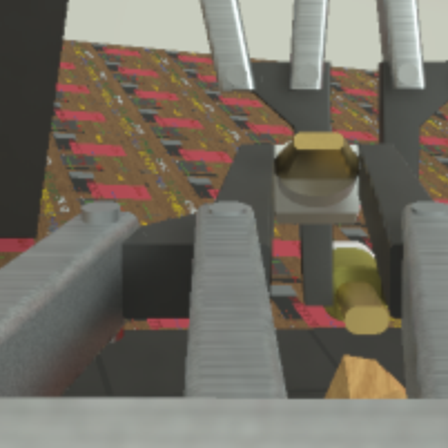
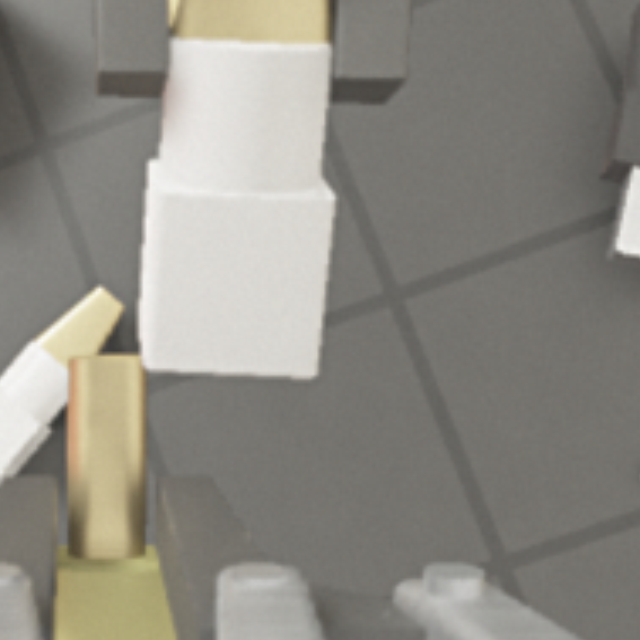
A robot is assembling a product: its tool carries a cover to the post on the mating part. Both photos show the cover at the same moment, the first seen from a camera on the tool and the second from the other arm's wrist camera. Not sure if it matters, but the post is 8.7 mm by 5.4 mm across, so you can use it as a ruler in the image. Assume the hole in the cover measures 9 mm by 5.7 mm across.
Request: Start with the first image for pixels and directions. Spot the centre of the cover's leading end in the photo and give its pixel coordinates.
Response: (315, 193)
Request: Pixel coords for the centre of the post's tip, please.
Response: (366, 320)
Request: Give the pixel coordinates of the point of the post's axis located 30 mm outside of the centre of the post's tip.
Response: (386, 367)
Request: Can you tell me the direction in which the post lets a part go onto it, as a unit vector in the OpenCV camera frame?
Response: [-0.01, 0.02, 1.00]
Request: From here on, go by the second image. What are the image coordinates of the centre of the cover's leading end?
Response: (224, 351)
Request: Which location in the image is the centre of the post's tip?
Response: (107, 357)
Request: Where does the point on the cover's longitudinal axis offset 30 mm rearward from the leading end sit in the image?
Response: (251, 24)
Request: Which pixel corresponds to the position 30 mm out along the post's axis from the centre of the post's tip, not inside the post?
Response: (107, 82)
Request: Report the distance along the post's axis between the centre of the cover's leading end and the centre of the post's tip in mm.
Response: 3 mm
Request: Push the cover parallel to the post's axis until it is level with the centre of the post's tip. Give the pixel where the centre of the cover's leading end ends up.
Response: (224, 379)
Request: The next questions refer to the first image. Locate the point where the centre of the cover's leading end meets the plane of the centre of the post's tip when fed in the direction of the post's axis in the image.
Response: (314, 191)
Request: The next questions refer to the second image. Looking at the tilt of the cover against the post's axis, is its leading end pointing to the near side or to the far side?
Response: far side
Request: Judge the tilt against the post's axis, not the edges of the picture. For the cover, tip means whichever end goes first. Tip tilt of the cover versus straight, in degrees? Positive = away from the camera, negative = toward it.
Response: +16°
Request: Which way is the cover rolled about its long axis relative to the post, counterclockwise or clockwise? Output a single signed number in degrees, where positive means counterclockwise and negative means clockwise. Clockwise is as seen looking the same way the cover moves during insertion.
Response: 0
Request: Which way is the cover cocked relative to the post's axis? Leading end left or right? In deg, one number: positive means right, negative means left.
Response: -3
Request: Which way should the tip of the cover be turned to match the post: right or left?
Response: Right
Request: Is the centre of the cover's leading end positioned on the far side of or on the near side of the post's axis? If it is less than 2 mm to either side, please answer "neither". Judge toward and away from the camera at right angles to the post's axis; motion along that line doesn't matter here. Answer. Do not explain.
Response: near side
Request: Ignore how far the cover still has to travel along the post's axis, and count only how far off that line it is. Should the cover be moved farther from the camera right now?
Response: Yes
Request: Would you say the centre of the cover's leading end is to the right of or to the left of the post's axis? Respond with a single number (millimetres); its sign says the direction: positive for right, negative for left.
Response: 12
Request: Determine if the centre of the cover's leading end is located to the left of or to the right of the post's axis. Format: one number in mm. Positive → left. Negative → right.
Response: -12
